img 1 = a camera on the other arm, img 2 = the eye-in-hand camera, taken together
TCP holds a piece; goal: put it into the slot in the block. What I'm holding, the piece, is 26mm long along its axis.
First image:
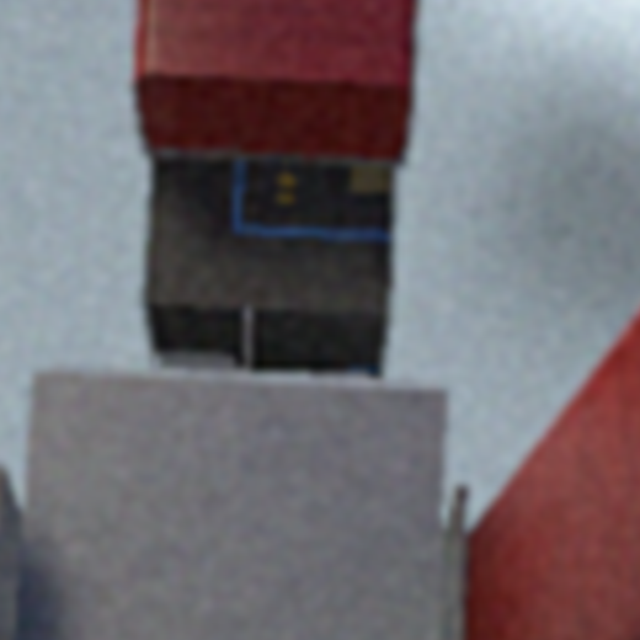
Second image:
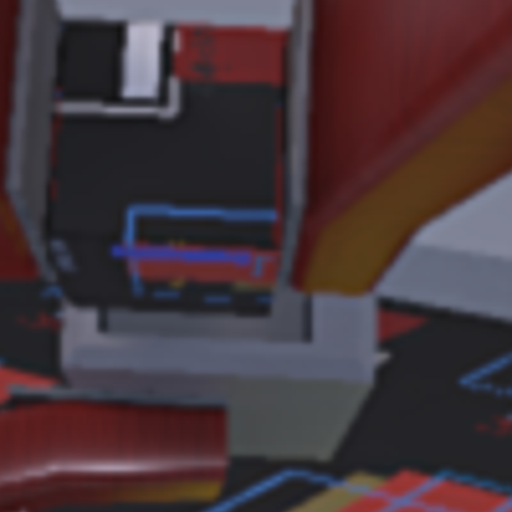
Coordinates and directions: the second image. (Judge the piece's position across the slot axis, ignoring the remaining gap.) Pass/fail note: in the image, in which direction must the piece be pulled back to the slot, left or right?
Right

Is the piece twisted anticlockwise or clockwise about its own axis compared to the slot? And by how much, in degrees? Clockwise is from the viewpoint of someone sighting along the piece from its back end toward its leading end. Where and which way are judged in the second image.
0°
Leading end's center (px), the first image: (267, 383)
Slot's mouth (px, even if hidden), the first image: (266, 452)
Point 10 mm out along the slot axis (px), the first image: (271, 353)
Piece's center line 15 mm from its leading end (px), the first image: (274, 233)
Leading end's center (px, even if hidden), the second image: (175, 219)
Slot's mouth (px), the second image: (209, 235)
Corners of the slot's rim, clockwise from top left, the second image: (109, 129), (319, 139), (311, 344), (96, 333)
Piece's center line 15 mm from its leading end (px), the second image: (171, 171)
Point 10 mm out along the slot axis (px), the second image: (209, 207)
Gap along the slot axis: 0.0048 m
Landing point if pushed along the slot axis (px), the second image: (176, 232)
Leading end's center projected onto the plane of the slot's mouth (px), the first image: (264, 432)
